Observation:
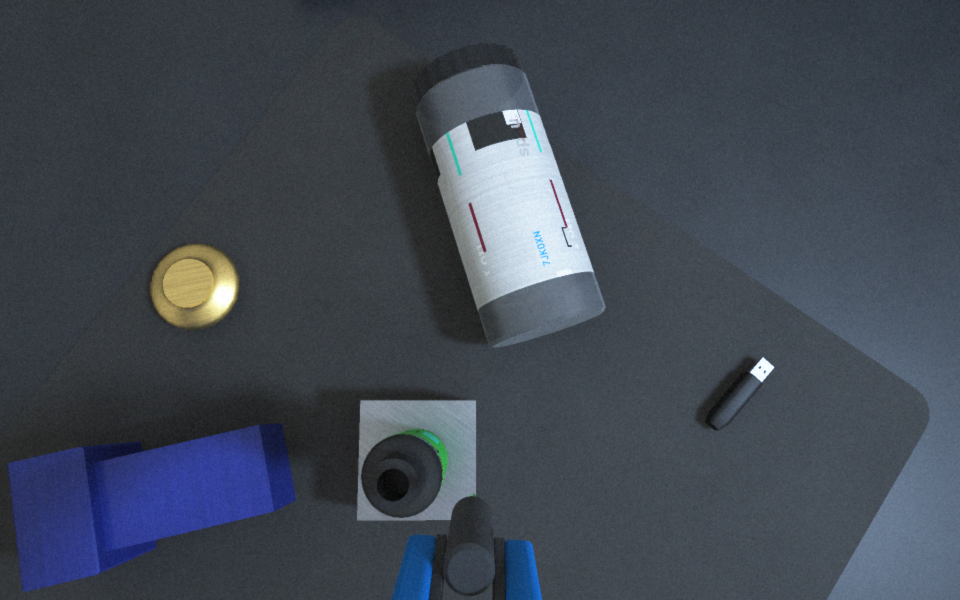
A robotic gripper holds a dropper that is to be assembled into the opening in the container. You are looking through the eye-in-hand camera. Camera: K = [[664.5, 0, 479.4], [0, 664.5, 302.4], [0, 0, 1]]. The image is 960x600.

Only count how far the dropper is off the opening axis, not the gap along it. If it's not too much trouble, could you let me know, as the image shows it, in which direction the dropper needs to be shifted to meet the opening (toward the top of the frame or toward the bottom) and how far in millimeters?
Toward the top of the frame, 1.8 mm

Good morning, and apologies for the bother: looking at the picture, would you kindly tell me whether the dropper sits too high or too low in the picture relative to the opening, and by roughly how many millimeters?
Too low, by 1.8 mm

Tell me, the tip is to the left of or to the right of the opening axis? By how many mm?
right, 25.3 mm

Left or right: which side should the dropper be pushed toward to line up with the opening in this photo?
left

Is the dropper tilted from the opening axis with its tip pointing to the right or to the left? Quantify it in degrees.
right, 1 degree

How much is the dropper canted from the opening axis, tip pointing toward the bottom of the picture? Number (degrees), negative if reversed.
-6

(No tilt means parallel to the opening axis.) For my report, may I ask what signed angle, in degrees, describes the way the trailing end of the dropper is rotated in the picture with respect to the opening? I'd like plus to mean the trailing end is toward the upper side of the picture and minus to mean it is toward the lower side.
-6°
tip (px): (472, 496)
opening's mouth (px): (393, 484)
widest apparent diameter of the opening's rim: 33 px
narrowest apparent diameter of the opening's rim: 32 px
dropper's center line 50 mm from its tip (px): (470, 549)
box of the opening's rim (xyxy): [377, 468, 408, 501]
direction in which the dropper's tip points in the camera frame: [0.00, 0.05, 1.00]

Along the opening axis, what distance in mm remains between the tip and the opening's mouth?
Hard to tell from nearly end-on: probably 0 to 22 mm. A look from the side would help.
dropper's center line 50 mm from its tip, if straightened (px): (475, 524)
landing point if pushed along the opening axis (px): (472, 490)
